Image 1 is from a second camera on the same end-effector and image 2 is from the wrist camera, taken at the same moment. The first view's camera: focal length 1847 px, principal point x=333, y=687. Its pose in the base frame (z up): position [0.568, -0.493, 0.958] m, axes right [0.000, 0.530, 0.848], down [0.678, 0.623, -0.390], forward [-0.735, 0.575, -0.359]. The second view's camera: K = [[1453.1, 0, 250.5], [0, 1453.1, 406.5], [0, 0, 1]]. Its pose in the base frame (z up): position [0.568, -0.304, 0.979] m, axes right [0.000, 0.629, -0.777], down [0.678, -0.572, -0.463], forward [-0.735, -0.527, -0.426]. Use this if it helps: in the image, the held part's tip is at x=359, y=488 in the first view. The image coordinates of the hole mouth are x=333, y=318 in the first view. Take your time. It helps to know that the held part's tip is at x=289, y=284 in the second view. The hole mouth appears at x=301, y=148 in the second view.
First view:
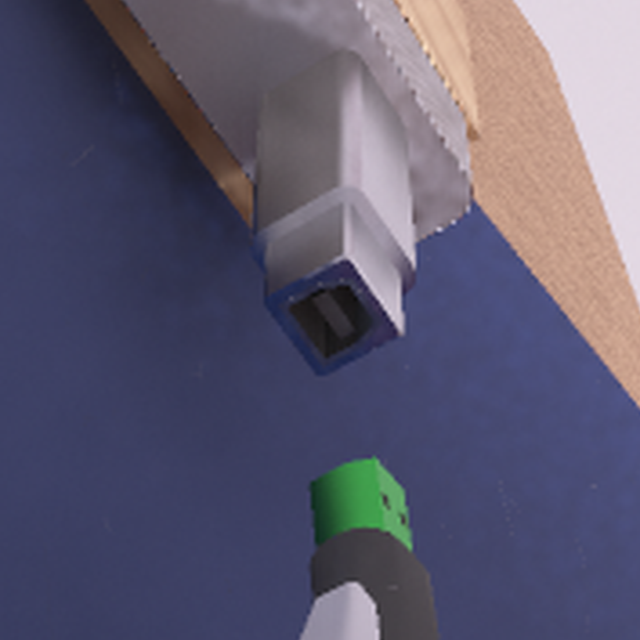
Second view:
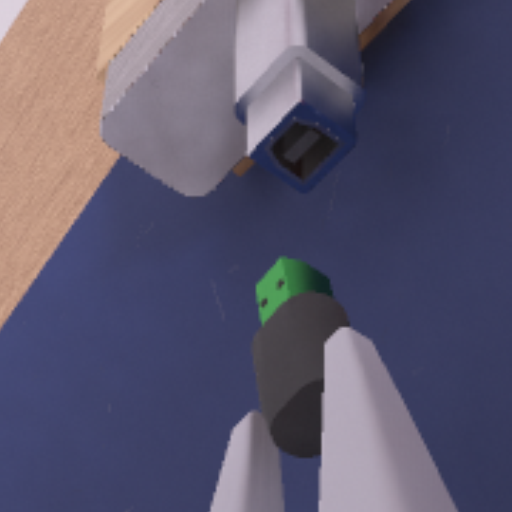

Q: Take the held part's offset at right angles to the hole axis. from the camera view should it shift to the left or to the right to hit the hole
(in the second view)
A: to the right

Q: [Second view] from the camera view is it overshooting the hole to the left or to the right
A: to the left

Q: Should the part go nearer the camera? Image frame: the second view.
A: No

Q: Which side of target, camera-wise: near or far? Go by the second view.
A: Near.

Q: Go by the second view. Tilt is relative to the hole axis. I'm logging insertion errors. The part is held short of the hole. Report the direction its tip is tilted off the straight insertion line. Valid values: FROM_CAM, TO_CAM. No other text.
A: FROM_CAM

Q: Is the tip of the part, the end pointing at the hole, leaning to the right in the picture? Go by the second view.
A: No

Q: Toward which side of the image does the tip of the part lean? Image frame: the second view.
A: Left
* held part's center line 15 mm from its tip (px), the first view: x=372, y=592
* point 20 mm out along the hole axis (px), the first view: x=333, y=414
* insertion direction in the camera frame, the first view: [0.00, -0.68, 0.74]
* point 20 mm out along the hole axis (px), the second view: x=305, y=225
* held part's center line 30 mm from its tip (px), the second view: x=316, y=416
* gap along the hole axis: 0.0362 m
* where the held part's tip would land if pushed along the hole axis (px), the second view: x=284, y=138
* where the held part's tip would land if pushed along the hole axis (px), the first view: x=356, y=304
